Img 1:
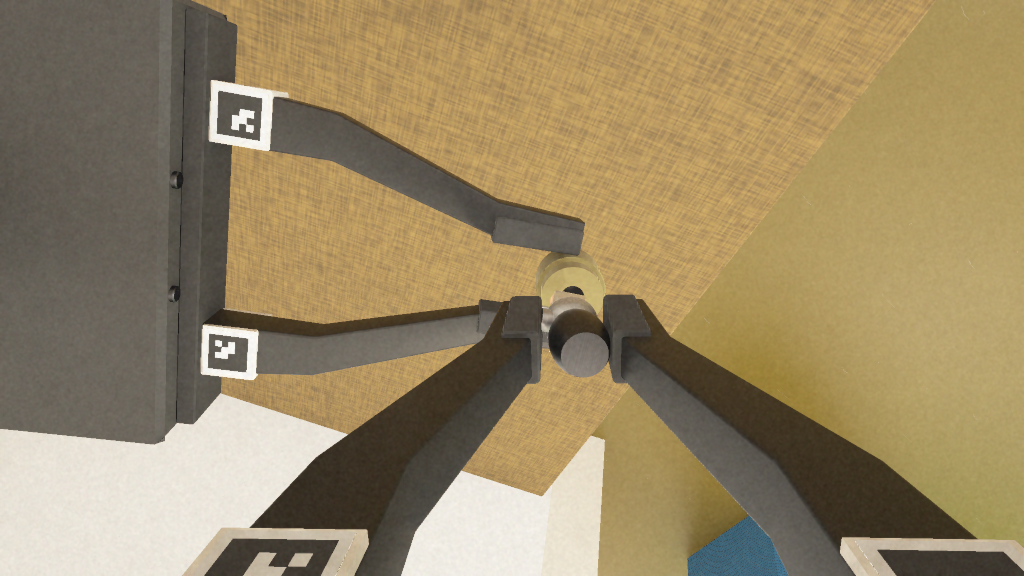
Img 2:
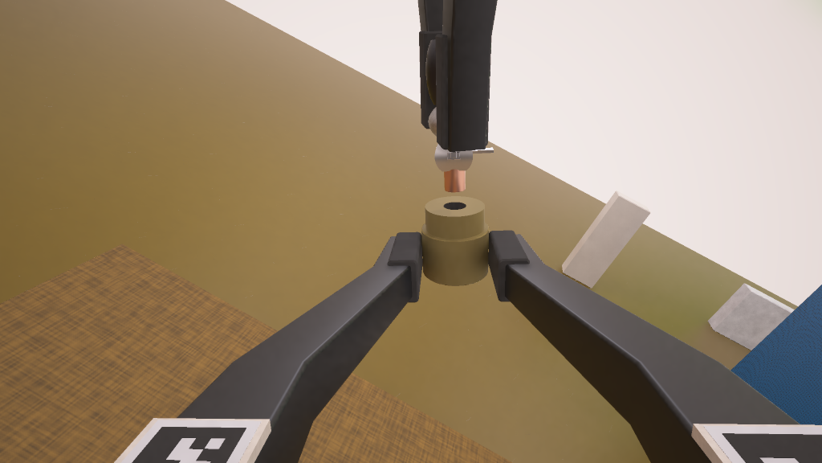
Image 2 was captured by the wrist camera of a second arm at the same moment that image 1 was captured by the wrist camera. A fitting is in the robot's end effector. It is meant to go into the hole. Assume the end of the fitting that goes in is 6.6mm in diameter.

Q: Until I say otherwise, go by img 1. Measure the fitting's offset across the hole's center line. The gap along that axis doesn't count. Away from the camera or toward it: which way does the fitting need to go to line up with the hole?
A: away
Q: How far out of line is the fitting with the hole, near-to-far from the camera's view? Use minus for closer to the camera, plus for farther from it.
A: -1.6 mm
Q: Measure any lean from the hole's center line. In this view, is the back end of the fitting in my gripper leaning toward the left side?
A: No
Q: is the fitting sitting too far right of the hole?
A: no
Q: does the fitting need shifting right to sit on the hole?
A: yes
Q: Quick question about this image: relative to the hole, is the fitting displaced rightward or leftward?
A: It's displaced leftward.
